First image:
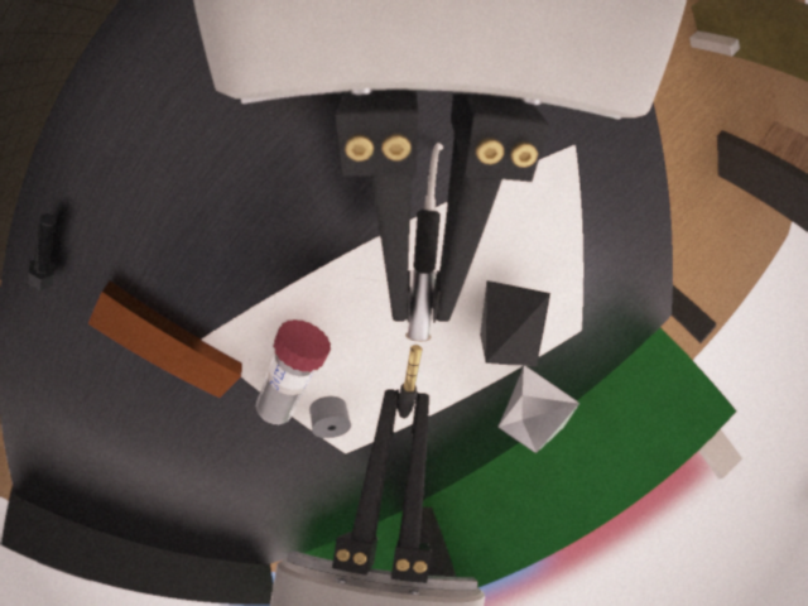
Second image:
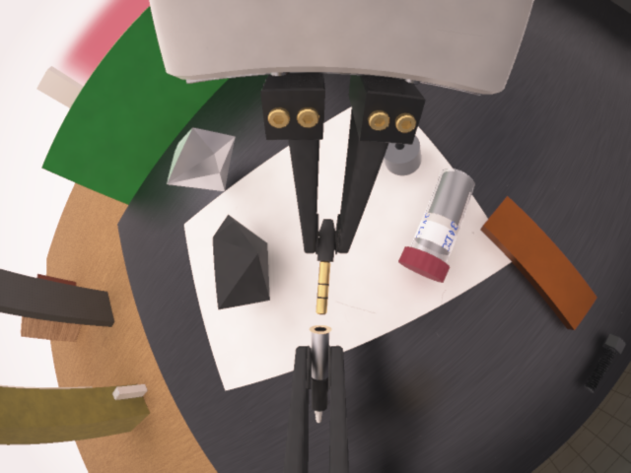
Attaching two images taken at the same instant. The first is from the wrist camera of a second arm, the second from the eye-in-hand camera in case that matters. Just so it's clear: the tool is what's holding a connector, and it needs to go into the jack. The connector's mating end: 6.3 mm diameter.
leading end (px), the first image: (416, 347)
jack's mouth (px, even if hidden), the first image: (418, 336)
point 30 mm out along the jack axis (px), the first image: (413, 389)
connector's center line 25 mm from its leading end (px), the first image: (410, 382)
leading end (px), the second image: (321, 314)
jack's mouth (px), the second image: (320, 329)
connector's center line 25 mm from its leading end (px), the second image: (324, 270)
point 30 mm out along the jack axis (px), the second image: (321, 276)
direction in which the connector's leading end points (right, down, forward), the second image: [-0.08, 0.98, -0.19]
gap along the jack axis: 7.6 mm
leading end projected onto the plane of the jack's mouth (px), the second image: (321, 326)
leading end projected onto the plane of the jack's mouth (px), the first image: (417, 332)

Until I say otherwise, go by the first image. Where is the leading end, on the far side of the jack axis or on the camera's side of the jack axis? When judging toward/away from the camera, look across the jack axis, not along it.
far side

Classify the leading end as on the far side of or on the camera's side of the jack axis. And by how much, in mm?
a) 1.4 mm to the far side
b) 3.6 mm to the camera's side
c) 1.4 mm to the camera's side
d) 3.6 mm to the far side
d

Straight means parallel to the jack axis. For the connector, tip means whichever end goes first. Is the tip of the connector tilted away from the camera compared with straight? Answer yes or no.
no

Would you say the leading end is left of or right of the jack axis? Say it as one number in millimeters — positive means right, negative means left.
-0.3

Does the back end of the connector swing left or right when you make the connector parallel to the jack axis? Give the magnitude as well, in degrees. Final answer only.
4° right

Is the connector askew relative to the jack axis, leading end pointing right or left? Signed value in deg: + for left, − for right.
-4

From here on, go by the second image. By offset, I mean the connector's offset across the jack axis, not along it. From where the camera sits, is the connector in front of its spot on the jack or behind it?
behind

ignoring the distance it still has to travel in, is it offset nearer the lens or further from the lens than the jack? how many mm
further from the lens, 3.6 mm
